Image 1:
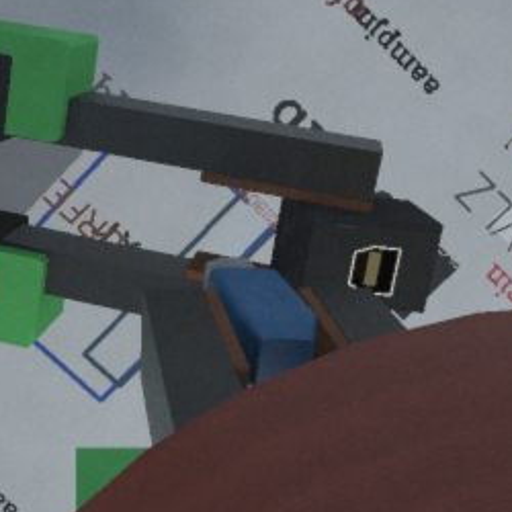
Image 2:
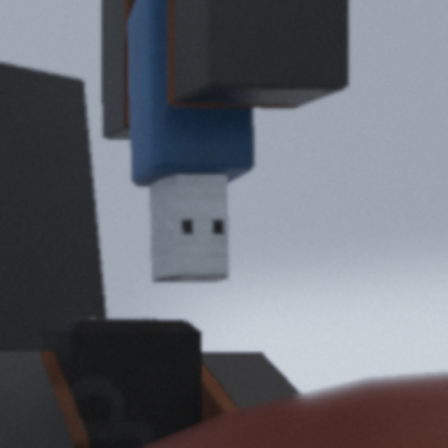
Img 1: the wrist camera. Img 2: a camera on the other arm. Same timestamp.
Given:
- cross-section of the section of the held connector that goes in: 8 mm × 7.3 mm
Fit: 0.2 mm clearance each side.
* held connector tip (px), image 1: (224, 277)
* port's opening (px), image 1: (373, 270)
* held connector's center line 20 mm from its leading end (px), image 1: (252, 318)
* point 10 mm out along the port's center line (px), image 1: (390, 287)
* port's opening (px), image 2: (118, 319)
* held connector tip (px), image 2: (194, 280)
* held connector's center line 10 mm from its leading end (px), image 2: (191, 195)
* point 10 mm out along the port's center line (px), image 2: (118, 248)
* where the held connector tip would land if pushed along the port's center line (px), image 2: (194, 321)
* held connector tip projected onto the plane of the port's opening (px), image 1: (220, 269)
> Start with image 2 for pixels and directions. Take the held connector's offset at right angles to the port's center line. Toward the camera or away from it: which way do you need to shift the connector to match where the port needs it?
Away
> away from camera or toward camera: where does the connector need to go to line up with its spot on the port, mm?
away from camera, 26.6 mm
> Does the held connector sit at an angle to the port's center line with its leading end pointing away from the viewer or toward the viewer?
toward
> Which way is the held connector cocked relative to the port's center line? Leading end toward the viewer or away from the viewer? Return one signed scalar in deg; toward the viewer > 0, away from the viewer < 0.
4
